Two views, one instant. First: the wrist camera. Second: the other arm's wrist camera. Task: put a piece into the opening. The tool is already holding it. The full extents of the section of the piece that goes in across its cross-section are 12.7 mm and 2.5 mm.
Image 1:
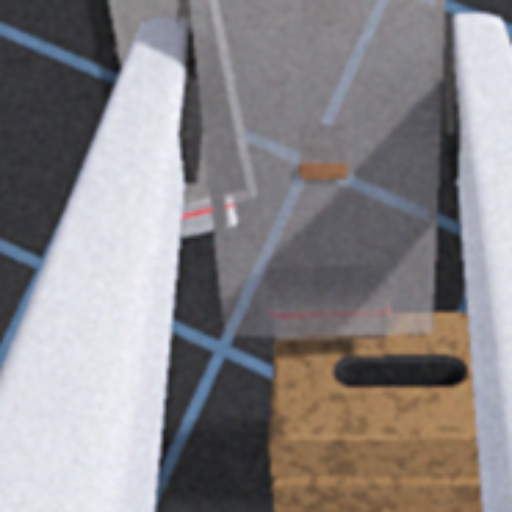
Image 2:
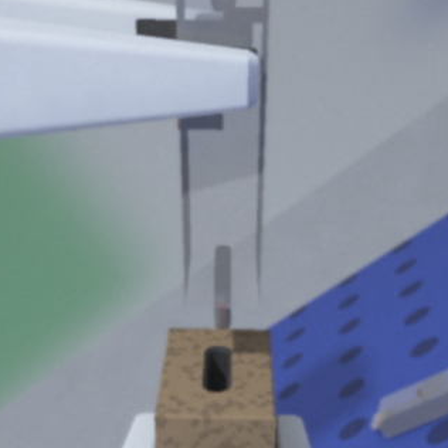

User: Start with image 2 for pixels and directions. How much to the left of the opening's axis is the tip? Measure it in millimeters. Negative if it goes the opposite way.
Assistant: -0.9
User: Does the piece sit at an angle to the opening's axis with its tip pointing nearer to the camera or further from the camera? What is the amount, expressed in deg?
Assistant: 0 degrees
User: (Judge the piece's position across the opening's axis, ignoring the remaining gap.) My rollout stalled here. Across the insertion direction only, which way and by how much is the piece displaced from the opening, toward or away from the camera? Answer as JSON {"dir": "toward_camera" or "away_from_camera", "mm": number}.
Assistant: {"dir": "away_from_camera", "mm": 7.5}
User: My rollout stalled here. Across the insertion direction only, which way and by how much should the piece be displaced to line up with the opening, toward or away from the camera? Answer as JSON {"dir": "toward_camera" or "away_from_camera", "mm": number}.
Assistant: {"dir": "toward_camera", "mm": 7.5}
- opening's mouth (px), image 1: (400, 371)
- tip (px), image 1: (330, 331)
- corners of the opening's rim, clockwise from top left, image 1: (339, 359), (461, 358), (462, 382), (339, 383)
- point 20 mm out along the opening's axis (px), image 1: (402, 243)
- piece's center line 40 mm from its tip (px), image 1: (320, 34)
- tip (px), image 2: (222, 312)
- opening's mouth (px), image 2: (217, 368)
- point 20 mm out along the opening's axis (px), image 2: (217, 244)
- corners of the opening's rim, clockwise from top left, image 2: (208, 347), (228, 347), (227, 390), (205, 389)
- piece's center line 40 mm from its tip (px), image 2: (223, 28)
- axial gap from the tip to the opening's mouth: 5.9 mm
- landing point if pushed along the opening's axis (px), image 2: (222, 345)
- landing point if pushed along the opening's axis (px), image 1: (331, 366)
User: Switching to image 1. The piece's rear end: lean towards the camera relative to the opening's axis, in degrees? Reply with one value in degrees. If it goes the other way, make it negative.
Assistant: 0
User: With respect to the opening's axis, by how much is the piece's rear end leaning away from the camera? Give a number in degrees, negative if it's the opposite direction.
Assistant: 0
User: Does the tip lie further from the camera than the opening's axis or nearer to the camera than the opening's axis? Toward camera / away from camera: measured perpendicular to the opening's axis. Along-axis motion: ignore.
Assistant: further
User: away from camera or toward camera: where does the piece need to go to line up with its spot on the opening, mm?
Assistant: toward camera, 0.7 mm
